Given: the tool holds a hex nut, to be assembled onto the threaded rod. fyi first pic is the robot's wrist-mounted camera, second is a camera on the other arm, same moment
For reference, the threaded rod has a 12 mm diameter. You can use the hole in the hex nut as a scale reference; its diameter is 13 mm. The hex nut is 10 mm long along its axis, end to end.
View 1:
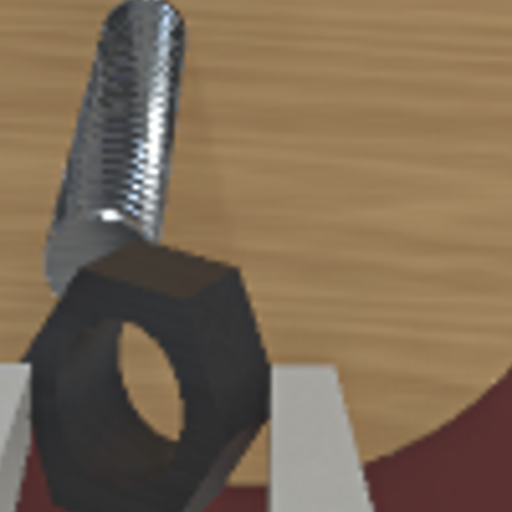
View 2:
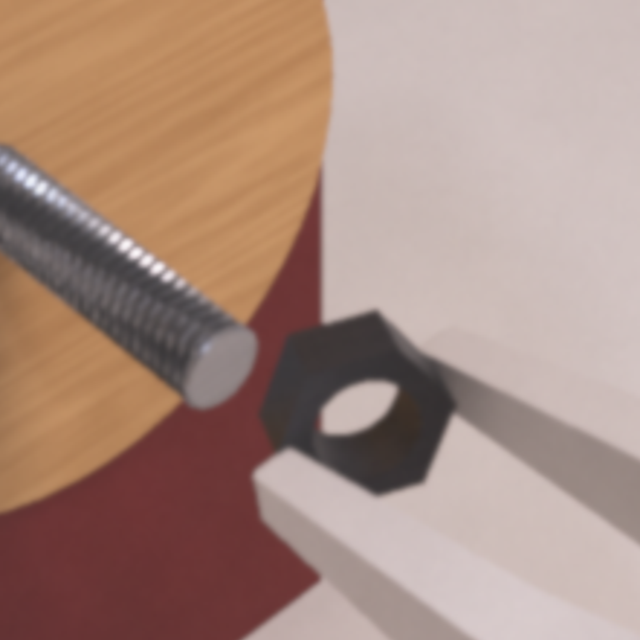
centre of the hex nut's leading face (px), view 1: (178, 362)
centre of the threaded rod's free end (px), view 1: (99, 265)
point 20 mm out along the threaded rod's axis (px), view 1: (68, 418)
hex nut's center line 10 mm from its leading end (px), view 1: (118, 402)
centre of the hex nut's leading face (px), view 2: (345, 387)
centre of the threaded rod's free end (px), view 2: (222, 369)
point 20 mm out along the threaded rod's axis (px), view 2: (337, 459)
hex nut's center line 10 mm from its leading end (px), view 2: (367, 430)
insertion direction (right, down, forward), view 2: [-0.71, -0.55, 0.45]
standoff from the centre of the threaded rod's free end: 12.1 mm
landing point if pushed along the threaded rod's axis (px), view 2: (277, 335)
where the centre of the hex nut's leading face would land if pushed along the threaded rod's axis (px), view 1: (187, 274)
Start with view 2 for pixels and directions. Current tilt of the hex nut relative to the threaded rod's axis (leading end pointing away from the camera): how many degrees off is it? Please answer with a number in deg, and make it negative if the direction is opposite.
30
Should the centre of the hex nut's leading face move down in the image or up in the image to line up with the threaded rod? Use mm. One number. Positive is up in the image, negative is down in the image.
-7.4
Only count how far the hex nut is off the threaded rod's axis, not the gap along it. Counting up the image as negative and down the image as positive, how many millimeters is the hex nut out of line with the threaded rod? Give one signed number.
-7.4 mm
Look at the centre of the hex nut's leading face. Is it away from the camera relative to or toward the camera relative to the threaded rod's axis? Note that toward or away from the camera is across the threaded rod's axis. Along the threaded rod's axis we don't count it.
away
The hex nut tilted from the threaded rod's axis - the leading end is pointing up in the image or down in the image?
up
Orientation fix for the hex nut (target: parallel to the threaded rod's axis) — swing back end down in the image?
no
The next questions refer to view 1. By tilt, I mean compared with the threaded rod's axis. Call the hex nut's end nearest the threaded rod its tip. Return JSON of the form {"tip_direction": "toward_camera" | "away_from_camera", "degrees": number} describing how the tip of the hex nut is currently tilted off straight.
{"tip_direction": "away_from_camera", "degrees": 15}
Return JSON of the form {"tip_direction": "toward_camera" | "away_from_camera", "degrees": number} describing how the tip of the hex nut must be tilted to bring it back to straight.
{"tip_direction": "toward_camera", "degrees": 15}
